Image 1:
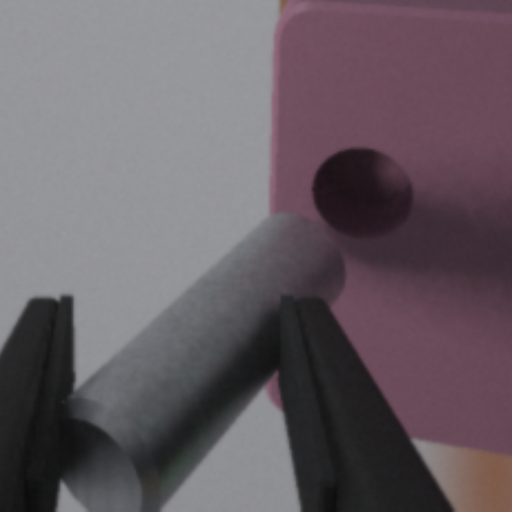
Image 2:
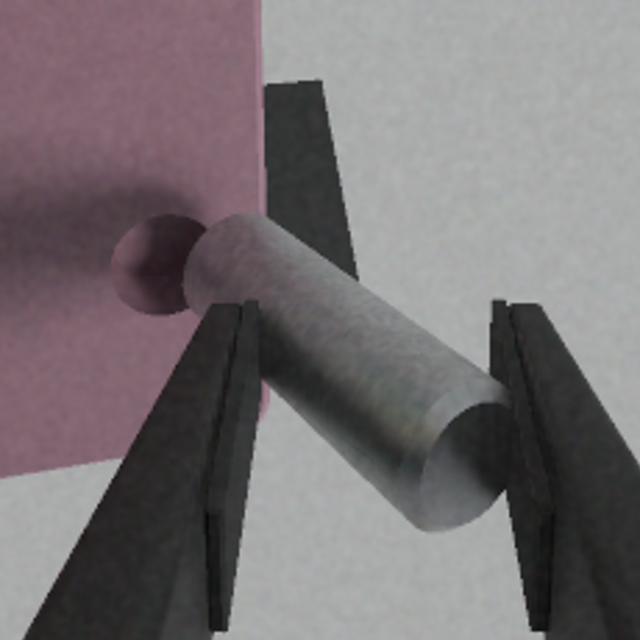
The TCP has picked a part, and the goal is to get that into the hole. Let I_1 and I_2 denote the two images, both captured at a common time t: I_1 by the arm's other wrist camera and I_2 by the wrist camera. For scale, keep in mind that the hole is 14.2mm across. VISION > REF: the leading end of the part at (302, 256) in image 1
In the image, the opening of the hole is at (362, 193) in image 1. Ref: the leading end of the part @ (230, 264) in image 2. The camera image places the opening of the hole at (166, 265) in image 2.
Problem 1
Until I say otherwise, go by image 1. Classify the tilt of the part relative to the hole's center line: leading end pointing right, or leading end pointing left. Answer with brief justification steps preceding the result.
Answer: Leading end at (302, 256)
30 mm back along its center line: (179, 383)
If it were straight, that would be at (268, 402)
The difference has a component of 92.3 px left
At about 9.37 px/mm, that's 92.3 / 9.37 = 9.9 mm
Its back end leans asin(9.9 / 30) = 19° that way, so its leading end points right
So: right
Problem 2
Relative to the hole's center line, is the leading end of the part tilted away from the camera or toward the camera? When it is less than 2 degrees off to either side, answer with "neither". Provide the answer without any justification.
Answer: toward
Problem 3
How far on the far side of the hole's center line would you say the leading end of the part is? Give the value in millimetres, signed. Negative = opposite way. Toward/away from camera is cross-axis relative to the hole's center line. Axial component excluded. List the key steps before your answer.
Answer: Image 1: leading end at (302, 256), hole at (362, 193)
Image 2: leading end at (230, 264), hole at (166, 265)
Let g be the gap along the axis, d the offset away from image 1's camera, and s the offset to the right in image 1
s ≈ -6.4 mm
In image 1 it looks 9.5 mm out along the axis: 0.45 g + 0.89 d + 0.04 s = 9.5
In image 2 it looks 1.6 mm out along the axis: 0.47 g - 0.86 d - 0.2 s = 1.6
Solving: g = 10.8 mm, d = 5.5 mm
So: 5.5
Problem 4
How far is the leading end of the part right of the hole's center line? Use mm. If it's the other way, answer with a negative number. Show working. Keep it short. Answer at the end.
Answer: Leading end at (302, 256), hole at (362, 193)
Gap along the axis ≈ 10.7 mm
Pushed straight in, it lands at (311, 218)
Its miss has a component of 45.8 px left
Scale that way ≈ 7.13 px/mm
Offset = 45.8 / 7.13 = 6.4 mm
So: -6.4
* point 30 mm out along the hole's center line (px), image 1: (345, 314)
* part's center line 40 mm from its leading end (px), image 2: (436, 434)
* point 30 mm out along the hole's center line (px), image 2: (189, 406)
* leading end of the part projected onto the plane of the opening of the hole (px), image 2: (219, 224)
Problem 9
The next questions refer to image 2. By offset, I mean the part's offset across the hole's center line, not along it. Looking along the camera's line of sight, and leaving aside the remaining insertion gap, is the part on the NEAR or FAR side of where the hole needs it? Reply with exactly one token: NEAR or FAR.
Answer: NEAR
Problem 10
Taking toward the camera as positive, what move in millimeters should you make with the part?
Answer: -3.6 mm
